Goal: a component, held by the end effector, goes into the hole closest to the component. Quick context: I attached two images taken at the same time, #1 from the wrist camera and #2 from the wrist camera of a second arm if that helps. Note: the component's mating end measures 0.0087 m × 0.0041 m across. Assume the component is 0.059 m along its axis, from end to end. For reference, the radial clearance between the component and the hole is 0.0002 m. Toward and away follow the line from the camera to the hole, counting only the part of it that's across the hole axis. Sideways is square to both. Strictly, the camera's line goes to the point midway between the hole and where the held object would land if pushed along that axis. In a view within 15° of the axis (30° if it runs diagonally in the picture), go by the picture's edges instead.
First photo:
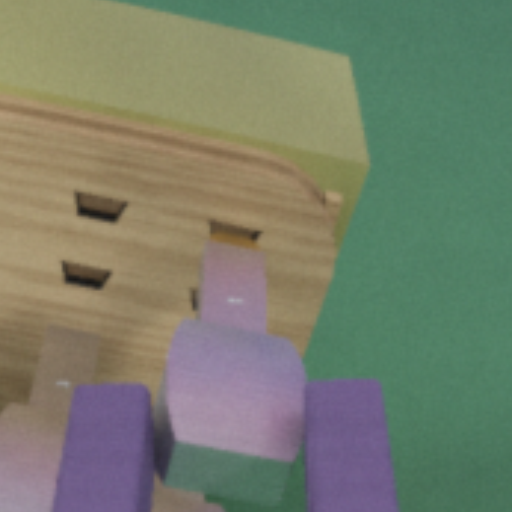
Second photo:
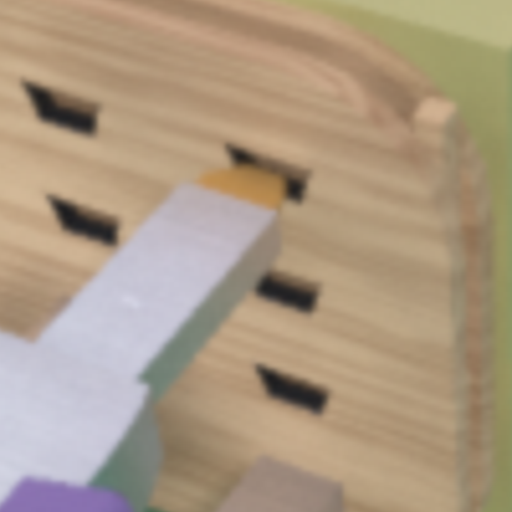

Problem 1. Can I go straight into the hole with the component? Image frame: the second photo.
Yes. It's lined up and straight, so guide it straight in.
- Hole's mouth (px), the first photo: [232, 237]
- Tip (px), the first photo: [232, 238]
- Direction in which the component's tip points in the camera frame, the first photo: [-0.01, -0.60, 0.80]
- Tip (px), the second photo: [266, 179]
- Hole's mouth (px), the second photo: [269, 176]
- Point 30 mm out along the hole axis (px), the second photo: [93, 375]
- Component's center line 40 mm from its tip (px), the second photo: [22, 455]
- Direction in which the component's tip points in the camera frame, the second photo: [0.45, -0.64, 0.63]
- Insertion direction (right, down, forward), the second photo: [0.45, -0.63, 0.63]
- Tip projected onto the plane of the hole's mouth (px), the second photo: [269, 176]
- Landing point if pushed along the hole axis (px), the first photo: [232, 237]
